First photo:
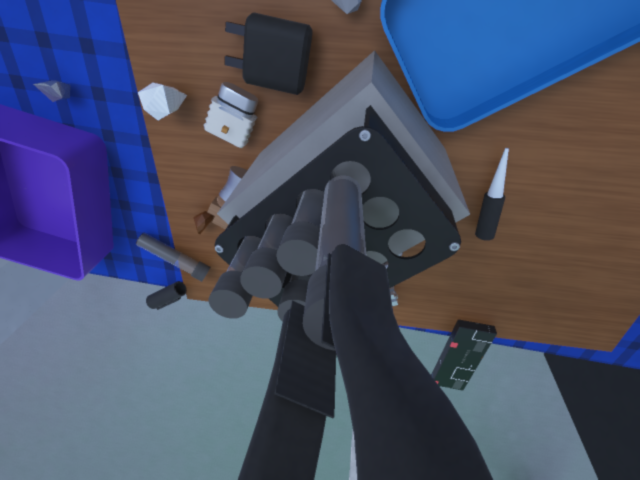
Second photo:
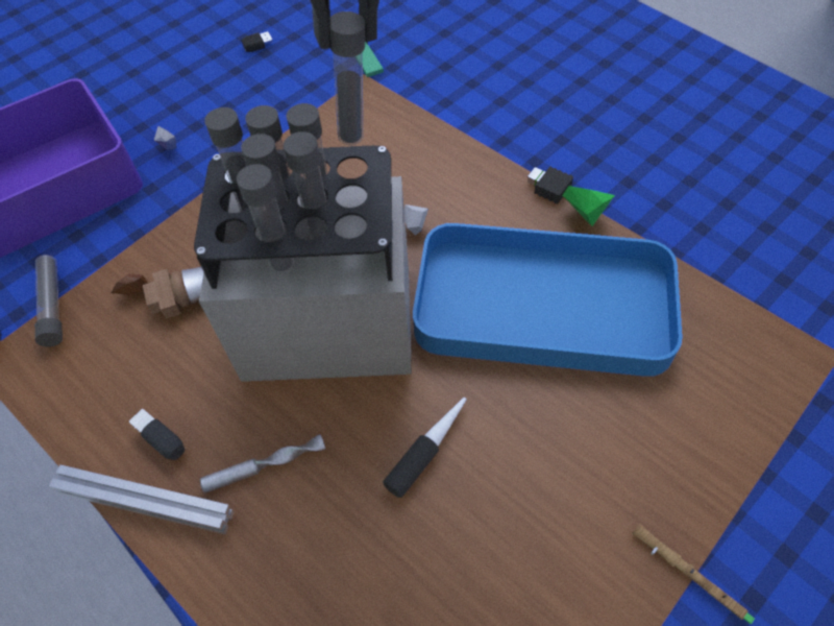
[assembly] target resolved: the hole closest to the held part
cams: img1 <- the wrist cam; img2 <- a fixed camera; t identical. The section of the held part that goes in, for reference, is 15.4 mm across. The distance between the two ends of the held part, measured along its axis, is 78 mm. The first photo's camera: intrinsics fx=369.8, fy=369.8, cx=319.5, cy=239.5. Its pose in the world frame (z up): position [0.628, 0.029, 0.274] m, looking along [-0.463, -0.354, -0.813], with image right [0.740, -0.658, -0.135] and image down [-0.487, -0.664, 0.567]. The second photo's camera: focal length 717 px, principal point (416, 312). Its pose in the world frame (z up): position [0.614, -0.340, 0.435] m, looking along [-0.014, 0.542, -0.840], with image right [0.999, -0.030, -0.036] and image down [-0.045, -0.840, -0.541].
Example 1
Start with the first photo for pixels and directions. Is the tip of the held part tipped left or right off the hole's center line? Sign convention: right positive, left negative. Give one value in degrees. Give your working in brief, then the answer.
Tip at (342, 191)
30 mm back along its center line: (342, 227)
If it were straight, that would be at (335, 230)
The difference has a component of 5.8 px right
At about 2.81 px/mm, that's 5.8 / 2.81 = 2.1 mm
Its back end leans asin(2.1 / 30) = 4° that way, so its tip points left
So: -4
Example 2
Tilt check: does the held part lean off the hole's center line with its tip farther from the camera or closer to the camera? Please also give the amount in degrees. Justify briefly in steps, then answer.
If it were straight, the held part would be seen about 28° from end-on
It's seen about 25° from end-on
Its back end leans 28 - 25 = 3° closer to the camera, so its tip points farther from the camera
So: farther, 3 deg
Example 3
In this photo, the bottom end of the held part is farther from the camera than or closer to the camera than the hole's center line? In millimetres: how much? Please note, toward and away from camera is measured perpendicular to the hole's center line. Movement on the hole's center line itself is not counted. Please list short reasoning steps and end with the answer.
The first photo: tip at (342, 191), hole at (350, 180)
The second photo: tip at (350, 136), hole at (352, 167)
Let g be the gap along the axis, d the offset away from the first photo's camera, and s the offset to the right in the first photo
s ≈ -2.4 mm
In the first photo it looks 5.2 mm out along the axis: 0.43 g + 0.9 d + 0.01 s = 5.2
In the second photo it looks 17.5 mm out along the axis: 0.7 g - 0.4 d - 0.59 s = 17.5
Solving: g = 20.7 mm, d = -4.1 mm
So: closer, 4.1 mm
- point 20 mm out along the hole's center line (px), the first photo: (347, 200)
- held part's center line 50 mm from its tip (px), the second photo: (348, 68)
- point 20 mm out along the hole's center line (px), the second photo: (348, 143)
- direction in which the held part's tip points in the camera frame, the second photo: [-0.05, 0.53, 0.85]
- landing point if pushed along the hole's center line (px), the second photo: (354, 161)
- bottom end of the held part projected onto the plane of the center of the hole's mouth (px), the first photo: (346, 171)
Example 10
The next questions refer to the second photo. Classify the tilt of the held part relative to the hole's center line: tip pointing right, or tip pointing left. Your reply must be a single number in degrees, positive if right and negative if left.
-5
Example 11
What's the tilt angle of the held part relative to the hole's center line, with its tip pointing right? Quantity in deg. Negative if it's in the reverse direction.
-5
